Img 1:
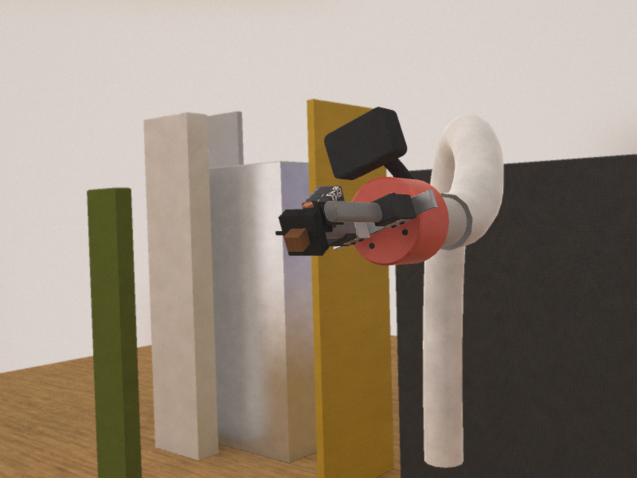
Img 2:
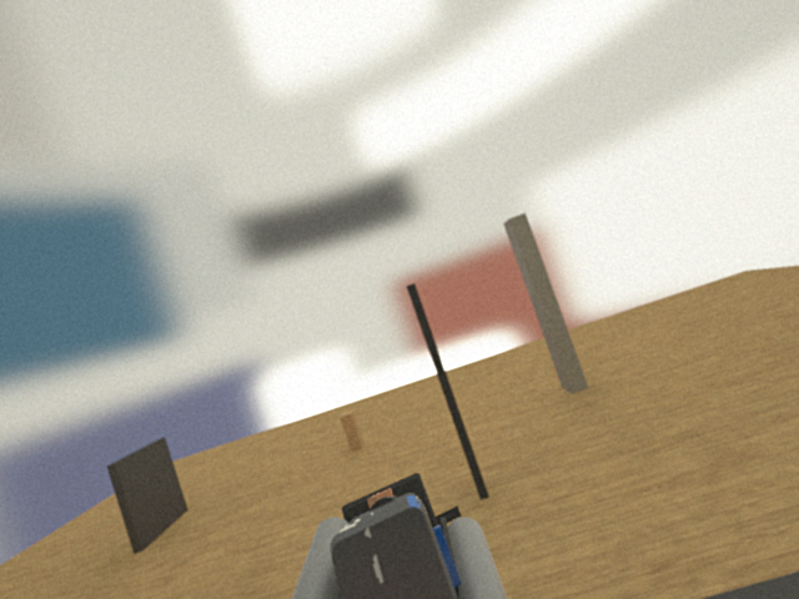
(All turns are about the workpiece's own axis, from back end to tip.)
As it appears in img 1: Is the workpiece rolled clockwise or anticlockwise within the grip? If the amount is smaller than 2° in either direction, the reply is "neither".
clockwise
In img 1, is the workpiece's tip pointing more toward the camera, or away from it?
toward
